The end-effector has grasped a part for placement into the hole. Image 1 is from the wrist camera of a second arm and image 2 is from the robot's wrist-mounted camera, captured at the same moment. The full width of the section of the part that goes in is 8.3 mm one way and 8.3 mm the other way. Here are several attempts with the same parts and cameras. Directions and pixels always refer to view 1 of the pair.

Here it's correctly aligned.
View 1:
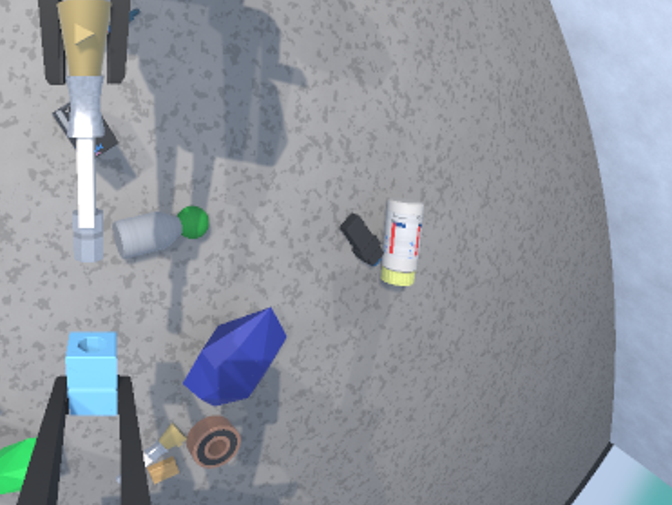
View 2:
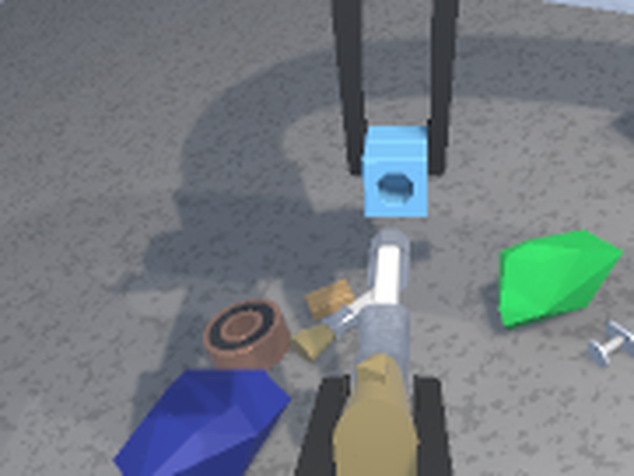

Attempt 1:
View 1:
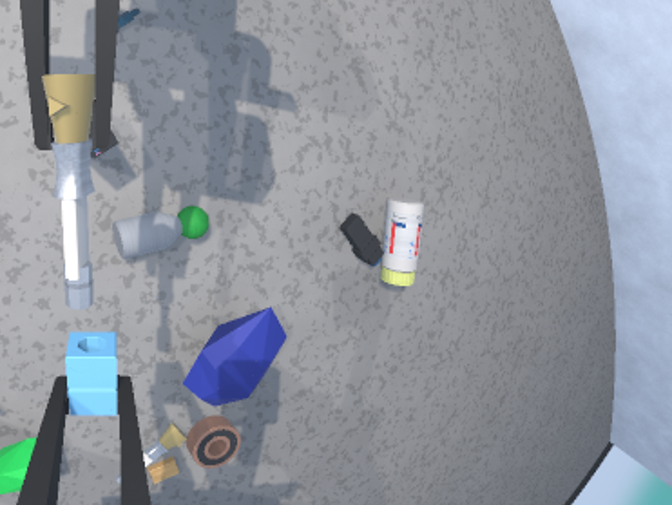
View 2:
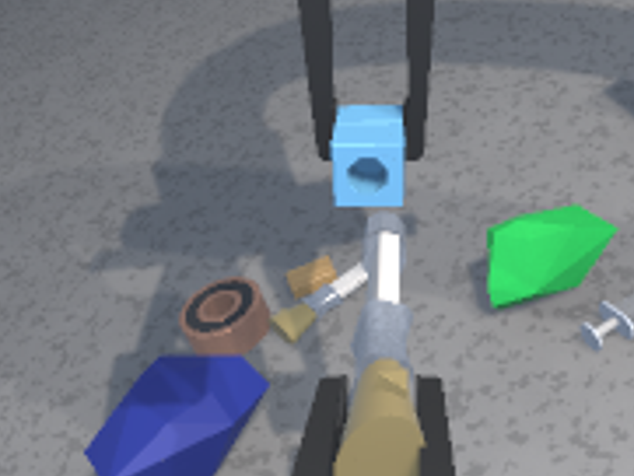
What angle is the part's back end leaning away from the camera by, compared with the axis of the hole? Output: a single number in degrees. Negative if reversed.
3
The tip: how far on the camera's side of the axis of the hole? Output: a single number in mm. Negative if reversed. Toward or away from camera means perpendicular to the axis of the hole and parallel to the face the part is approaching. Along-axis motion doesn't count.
-7.6
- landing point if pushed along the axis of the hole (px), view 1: (81,332)
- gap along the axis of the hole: 10.4 mm

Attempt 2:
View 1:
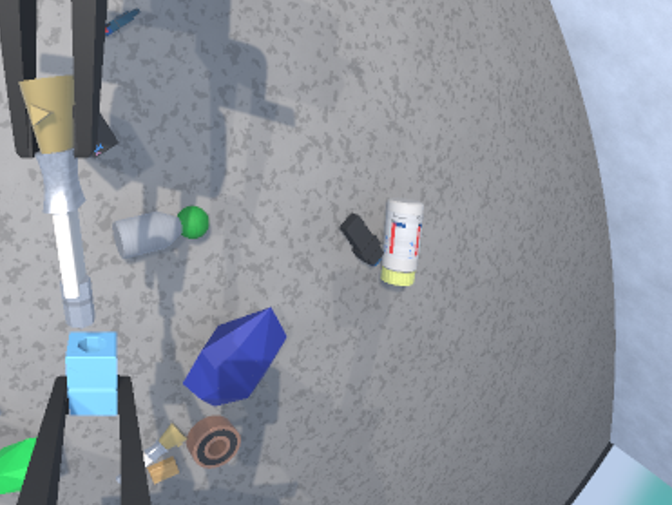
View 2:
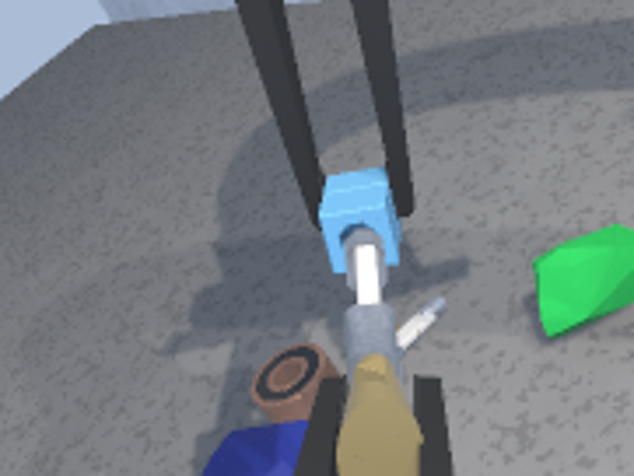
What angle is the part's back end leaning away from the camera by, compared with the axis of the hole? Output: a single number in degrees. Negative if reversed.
2
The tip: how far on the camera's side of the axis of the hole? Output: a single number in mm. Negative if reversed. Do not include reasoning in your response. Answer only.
3.6
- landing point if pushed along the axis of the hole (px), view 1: (82,350)
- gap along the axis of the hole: 10.3 mm

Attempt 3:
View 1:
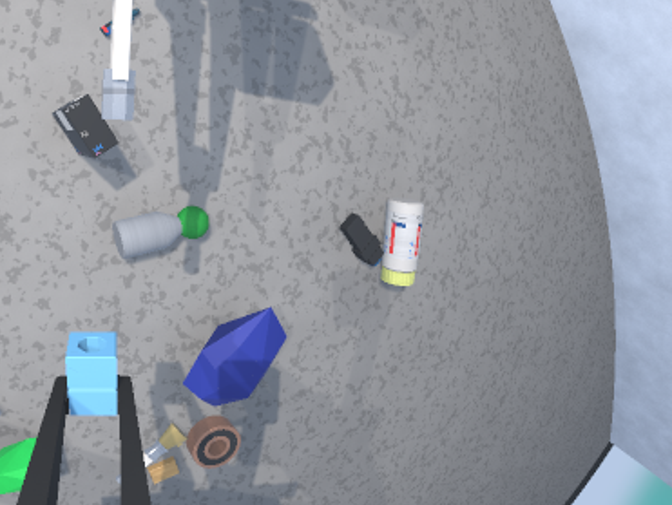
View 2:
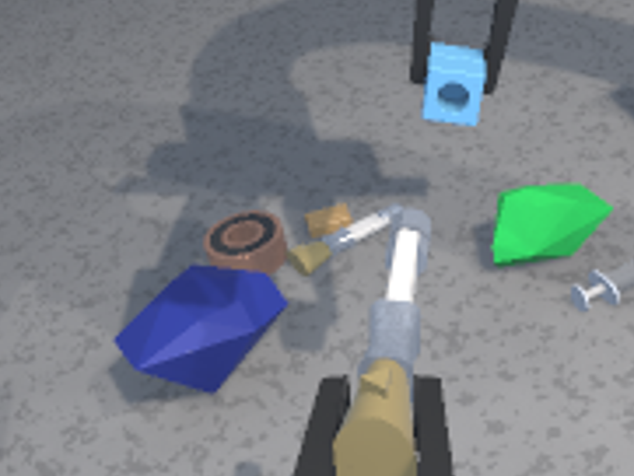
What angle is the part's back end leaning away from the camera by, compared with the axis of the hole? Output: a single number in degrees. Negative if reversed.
5
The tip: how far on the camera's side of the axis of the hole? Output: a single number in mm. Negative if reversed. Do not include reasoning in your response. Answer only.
-3.6
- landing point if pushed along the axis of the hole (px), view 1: (117,337)
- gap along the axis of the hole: 68.7 mm

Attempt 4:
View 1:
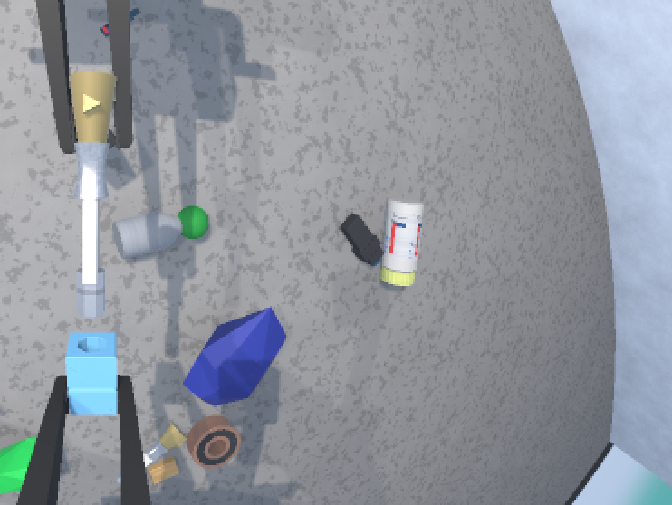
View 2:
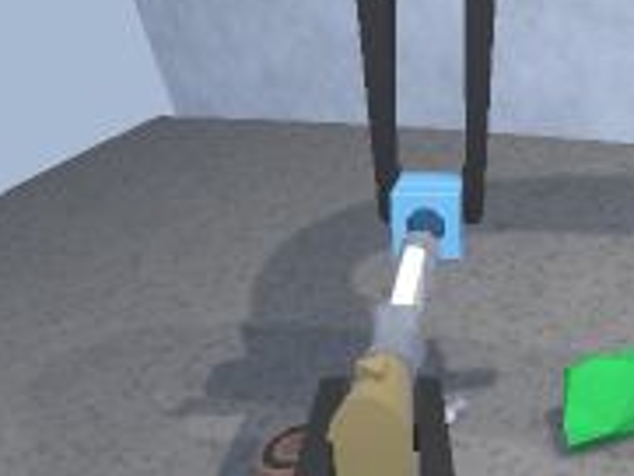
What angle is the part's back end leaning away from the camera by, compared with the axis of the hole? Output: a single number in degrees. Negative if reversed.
10
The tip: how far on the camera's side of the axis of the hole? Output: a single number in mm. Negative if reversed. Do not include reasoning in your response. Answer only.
-1.4
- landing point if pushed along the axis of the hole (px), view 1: (92,341)
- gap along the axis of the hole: 10.3 mm

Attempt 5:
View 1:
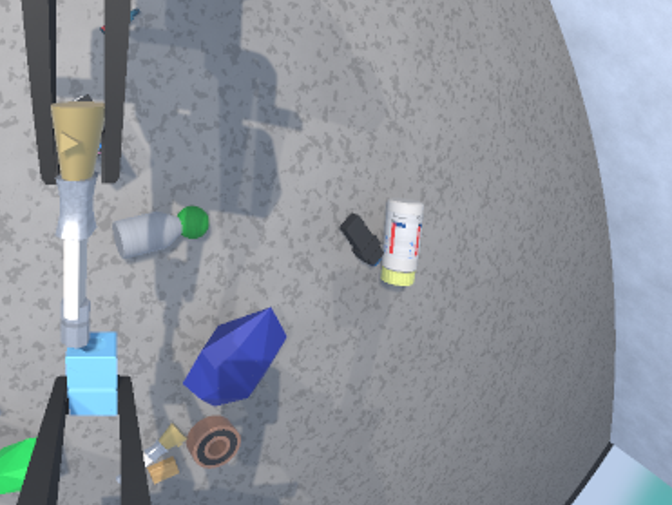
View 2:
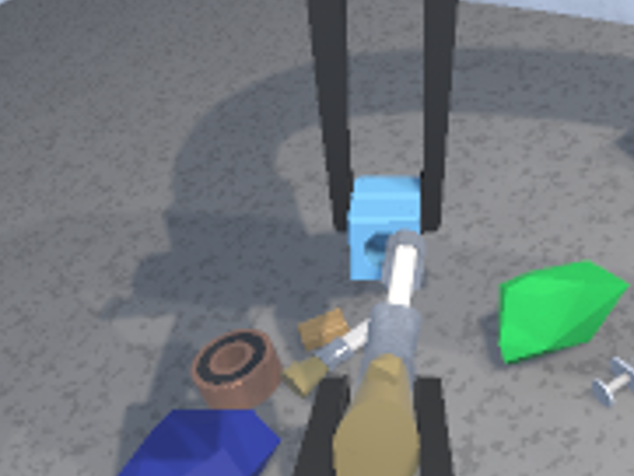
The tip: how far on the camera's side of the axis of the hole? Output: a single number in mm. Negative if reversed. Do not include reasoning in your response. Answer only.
2.4
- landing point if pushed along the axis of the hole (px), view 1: (75,348)
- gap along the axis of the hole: 2.8 mm
